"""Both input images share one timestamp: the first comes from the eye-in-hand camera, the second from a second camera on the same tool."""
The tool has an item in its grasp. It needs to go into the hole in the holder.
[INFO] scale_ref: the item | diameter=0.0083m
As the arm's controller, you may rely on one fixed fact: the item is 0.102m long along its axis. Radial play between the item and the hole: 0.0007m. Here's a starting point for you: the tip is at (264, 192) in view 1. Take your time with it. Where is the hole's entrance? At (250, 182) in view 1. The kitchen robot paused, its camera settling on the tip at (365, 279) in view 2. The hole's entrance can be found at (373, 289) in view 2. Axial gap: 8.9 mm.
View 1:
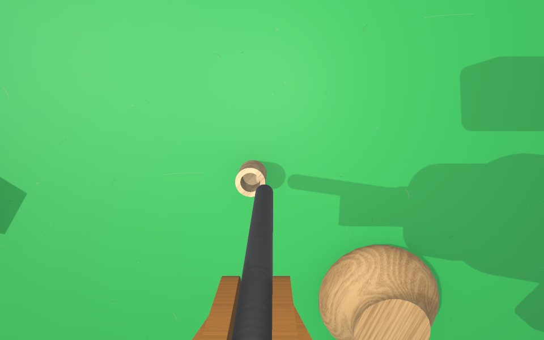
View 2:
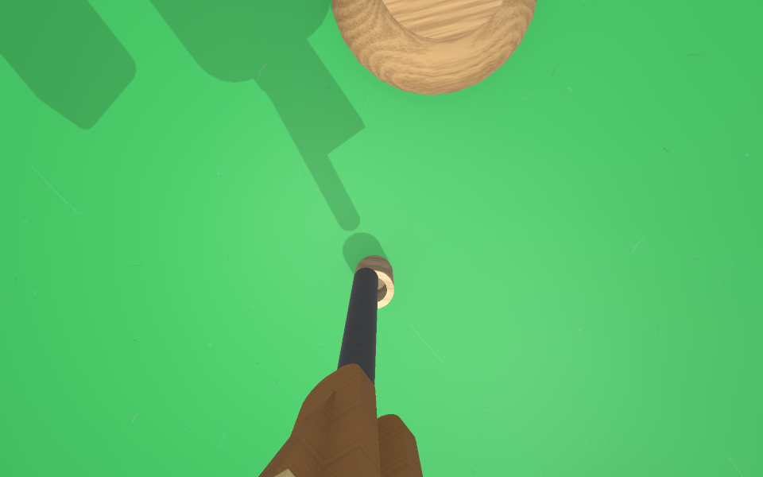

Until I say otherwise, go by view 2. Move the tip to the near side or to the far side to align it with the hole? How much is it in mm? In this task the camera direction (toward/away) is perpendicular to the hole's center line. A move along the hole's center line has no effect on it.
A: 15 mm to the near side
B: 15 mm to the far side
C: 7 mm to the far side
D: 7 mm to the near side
C

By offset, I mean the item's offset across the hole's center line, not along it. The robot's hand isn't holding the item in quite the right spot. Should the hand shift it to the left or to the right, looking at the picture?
It should shift it to the right.

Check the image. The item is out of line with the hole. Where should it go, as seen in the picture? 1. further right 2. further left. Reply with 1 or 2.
1

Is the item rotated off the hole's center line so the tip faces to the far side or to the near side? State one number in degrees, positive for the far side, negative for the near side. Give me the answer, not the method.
1
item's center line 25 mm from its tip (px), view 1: (262, 212)
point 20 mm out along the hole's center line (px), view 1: (246, 195)
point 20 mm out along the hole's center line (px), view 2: (372, 313)
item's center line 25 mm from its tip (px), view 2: (362, 308)
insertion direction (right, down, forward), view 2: [0.00, -0.27, 0.96]
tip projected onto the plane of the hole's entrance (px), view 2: (366, 270)
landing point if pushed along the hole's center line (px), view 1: (265, 187)
